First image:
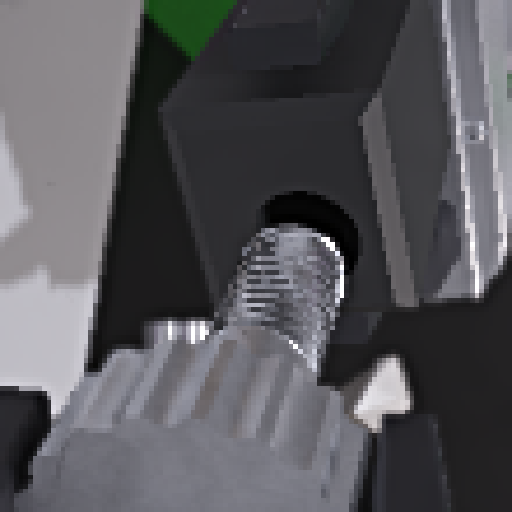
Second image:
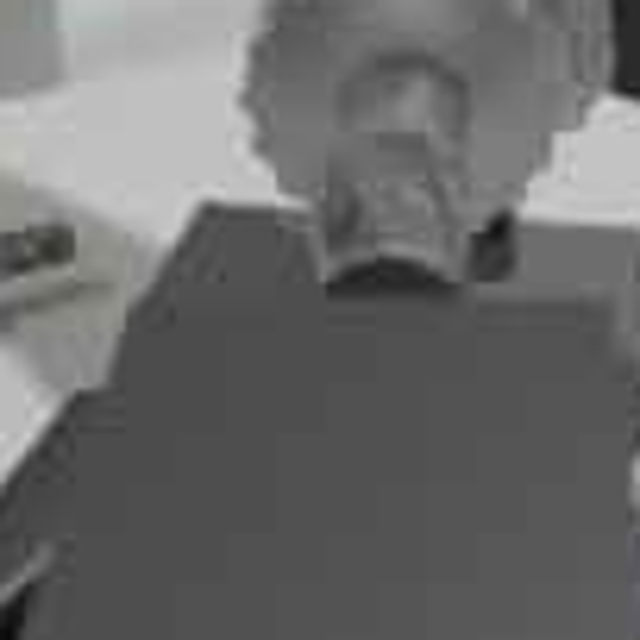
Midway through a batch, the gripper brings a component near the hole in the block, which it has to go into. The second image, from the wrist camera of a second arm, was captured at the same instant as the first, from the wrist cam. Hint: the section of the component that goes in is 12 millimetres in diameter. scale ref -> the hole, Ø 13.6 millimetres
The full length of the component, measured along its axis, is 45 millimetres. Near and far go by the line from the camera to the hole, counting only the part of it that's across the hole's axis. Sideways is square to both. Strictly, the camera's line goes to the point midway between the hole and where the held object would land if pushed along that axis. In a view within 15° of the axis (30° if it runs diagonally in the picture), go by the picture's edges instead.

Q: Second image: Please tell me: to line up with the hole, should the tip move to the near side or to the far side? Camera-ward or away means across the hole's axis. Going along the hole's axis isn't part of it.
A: far side
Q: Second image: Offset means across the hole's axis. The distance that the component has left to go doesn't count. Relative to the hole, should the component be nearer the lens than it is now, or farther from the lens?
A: Farther
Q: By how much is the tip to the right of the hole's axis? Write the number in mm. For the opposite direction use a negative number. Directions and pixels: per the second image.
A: 2.4
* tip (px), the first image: [294, 268]
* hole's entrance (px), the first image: [305, 241]
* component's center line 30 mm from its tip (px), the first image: [231, 438]
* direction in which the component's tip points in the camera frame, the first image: [0.07, -0.56, 0.83]
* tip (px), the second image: [389, 320]
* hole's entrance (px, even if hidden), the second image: [344, 424]
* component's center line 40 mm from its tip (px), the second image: [406, 82]
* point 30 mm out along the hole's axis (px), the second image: [369, 205]
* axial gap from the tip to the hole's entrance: 10.7 mm
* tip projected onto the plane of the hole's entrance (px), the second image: [382, 407]
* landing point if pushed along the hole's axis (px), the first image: [312, 222]
